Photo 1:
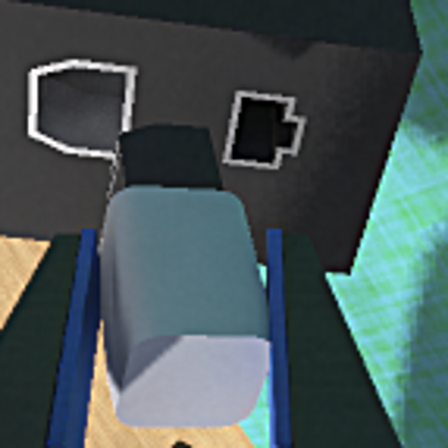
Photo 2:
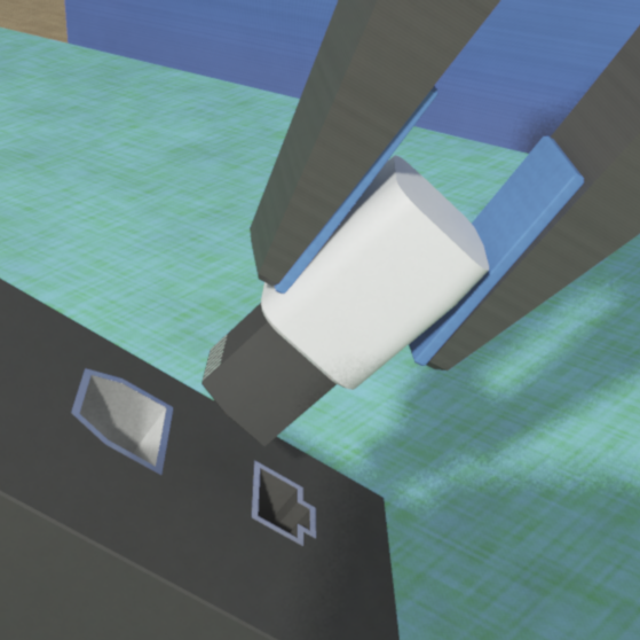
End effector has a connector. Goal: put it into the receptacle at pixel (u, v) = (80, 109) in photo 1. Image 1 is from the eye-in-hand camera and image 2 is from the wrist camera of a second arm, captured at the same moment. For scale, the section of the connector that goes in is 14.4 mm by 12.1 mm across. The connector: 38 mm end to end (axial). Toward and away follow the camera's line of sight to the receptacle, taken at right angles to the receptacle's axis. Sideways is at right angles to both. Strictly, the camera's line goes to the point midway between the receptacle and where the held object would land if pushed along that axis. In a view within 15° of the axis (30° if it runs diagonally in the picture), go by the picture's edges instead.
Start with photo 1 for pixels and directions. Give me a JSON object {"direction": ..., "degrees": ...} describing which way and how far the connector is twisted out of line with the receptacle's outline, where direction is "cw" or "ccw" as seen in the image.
{"direction": "cw", "degrees": 4}
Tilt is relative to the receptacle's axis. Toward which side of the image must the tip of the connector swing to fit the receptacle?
Right
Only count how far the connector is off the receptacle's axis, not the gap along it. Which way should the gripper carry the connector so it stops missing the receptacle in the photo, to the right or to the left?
It should carry it to the left.
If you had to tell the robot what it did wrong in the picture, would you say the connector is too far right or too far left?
I'd say it's too far right.
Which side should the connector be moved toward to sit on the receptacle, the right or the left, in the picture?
left
